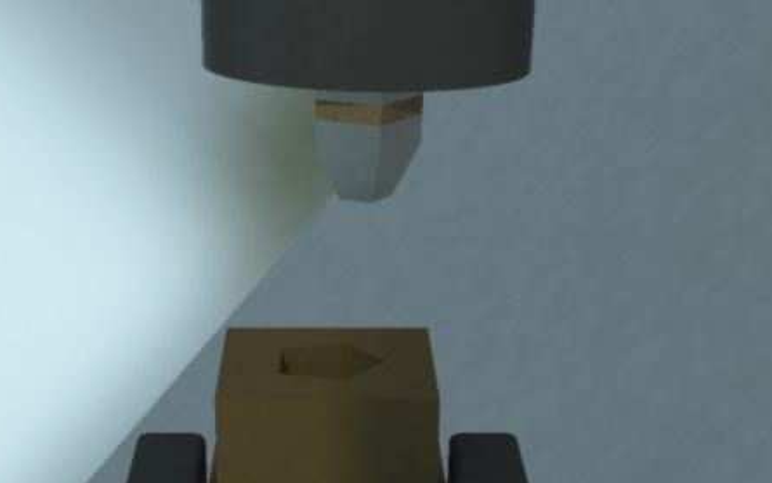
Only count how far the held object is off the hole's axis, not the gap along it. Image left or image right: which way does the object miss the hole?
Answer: Image right
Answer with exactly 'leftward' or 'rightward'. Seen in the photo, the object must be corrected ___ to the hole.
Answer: leftward
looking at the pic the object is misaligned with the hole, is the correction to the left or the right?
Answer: to the left
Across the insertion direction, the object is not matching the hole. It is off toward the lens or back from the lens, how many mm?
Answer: Toward the lens, 8.0 mm.
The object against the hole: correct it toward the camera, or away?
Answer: away
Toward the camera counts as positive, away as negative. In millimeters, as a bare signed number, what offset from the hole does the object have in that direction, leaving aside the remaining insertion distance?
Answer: 8.0
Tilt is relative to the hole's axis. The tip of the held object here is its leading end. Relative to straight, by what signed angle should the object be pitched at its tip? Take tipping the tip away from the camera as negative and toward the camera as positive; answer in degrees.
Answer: +2°
